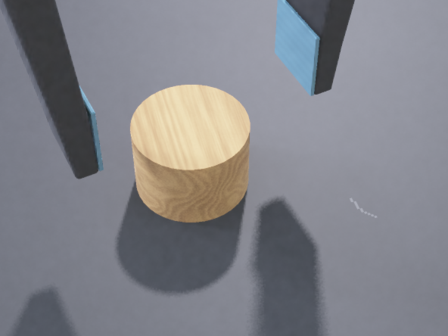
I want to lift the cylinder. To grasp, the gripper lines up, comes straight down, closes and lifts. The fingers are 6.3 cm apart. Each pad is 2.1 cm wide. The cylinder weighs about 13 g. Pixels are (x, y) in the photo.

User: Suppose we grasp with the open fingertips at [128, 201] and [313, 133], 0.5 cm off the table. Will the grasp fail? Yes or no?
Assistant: No
